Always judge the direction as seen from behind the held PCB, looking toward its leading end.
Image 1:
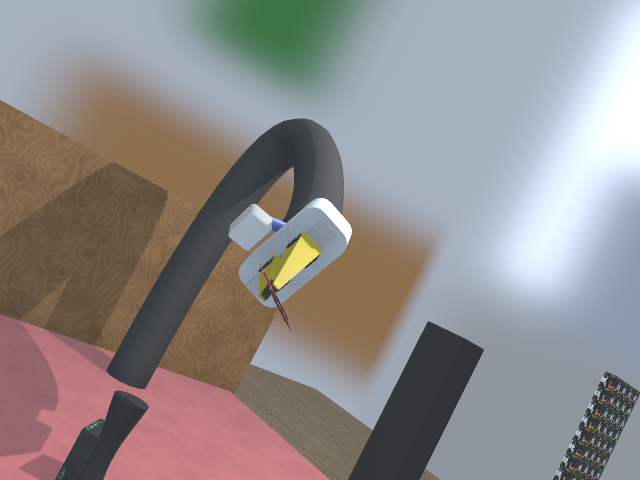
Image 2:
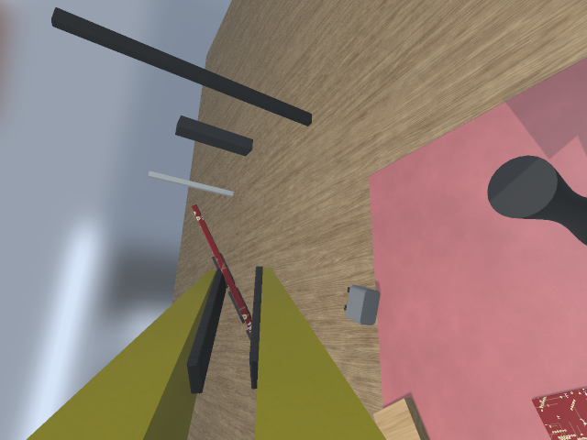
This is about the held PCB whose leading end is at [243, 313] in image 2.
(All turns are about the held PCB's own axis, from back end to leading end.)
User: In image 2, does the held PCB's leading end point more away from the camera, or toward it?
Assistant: Away
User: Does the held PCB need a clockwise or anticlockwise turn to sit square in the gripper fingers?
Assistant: Clockwise
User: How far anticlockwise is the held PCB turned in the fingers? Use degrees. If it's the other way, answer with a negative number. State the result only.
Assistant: 25
